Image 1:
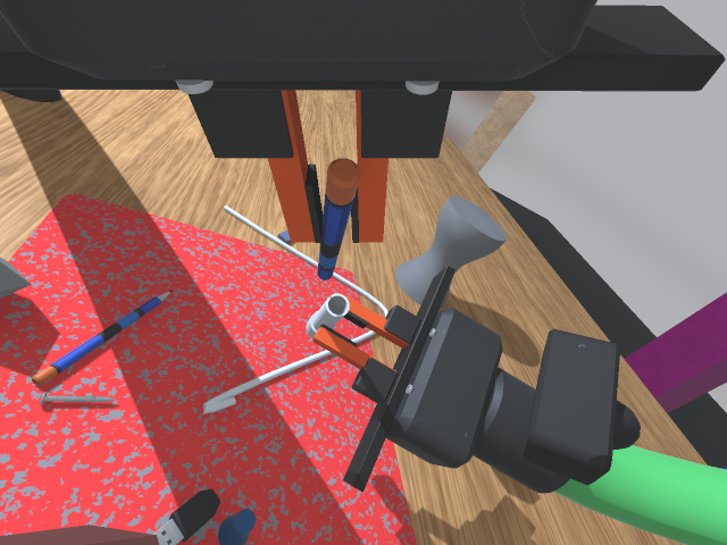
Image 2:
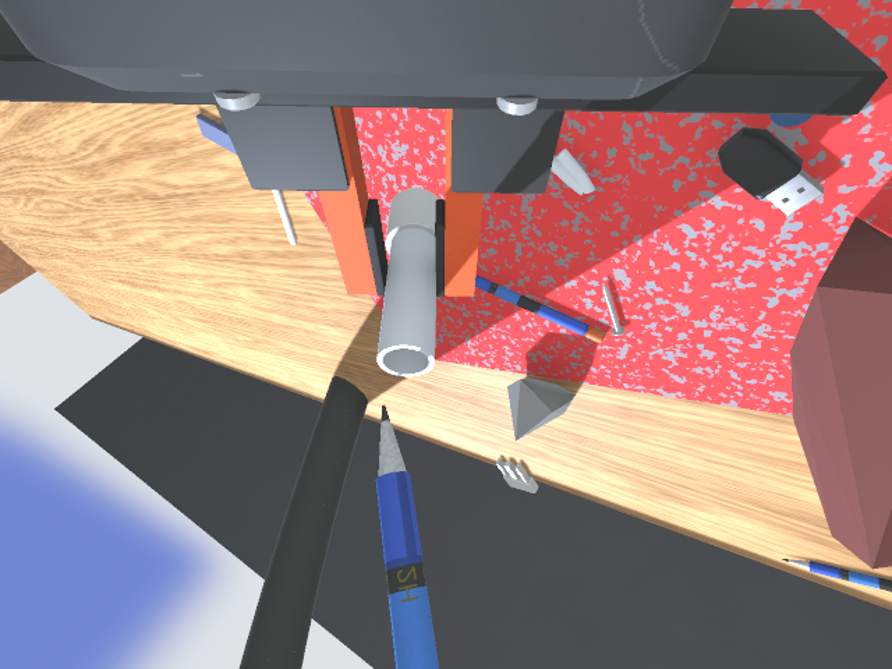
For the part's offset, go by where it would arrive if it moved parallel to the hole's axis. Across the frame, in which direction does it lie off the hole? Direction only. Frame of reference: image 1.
left
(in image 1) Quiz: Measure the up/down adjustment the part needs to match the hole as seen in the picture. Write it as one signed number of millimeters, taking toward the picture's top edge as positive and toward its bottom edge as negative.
-11.0 mm
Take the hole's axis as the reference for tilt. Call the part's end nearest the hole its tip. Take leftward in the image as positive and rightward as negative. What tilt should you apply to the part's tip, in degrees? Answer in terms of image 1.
9.0°
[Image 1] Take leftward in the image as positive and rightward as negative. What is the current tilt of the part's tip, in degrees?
-9.0°
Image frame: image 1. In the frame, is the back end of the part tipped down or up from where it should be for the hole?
down
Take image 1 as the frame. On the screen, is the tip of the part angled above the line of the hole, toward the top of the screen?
Yes
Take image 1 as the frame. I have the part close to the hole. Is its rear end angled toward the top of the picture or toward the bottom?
Bottom
